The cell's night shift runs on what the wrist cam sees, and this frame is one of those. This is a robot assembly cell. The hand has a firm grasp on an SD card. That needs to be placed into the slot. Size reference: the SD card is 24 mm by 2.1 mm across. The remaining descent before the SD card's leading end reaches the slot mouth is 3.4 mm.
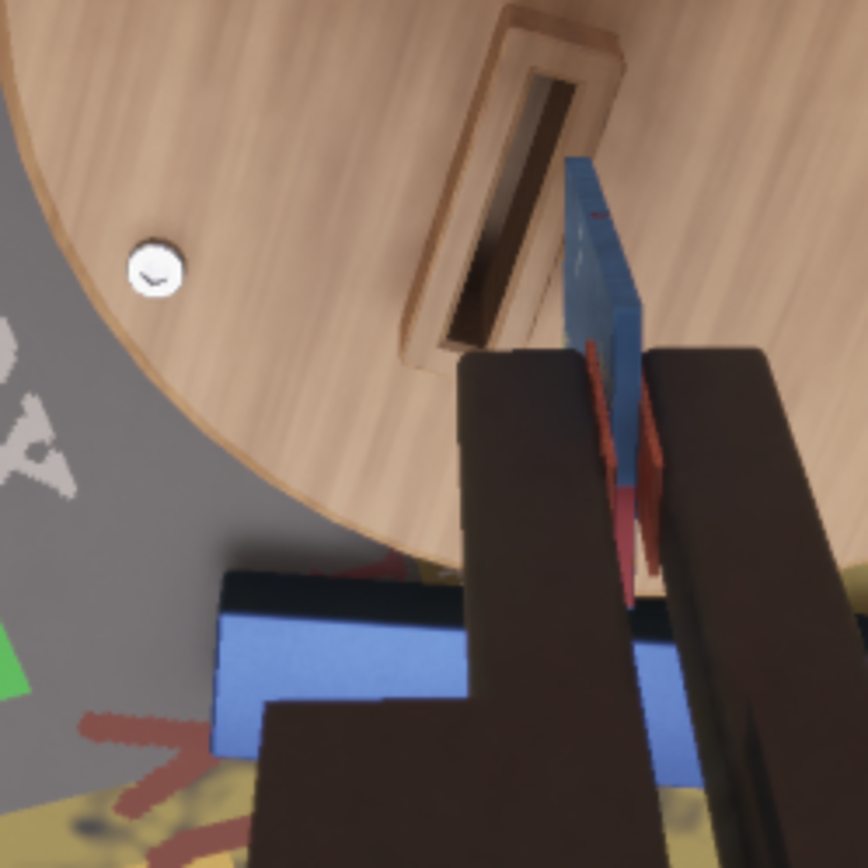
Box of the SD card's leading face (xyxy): [561, 155, 590, 416]
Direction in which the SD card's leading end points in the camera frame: [-0.05, -0.40, 0.92]
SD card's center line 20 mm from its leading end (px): [603, 391]
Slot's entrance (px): [510, 218]
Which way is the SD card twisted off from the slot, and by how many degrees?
Counterclockwise, 17°
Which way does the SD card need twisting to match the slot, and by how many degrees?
Clockwise, 17°
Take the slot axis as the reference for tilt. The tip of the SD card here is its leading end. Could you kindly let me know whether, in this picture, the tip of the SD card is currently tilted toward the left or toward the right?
The tip is tilted toward the left.
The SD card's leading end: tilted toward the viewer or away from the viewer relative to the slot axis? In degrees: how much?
Away, 1°
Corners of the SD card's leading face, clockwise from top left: [565, 156], [590, 155], [585, 415], [561, 416]
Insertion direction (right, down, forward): [-0.03, -0.42, 0.91]
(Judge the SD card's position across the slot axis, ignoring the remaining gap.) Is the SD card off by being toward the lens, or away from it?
Away from the lens, 6.1 mm.
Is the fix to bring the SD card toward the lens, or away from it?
Toward the lens, 6.1 mm.
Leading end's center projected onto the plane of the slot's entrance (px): [572, 273]
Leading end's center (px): [575, 289]
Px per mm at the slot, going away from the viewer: 10.8
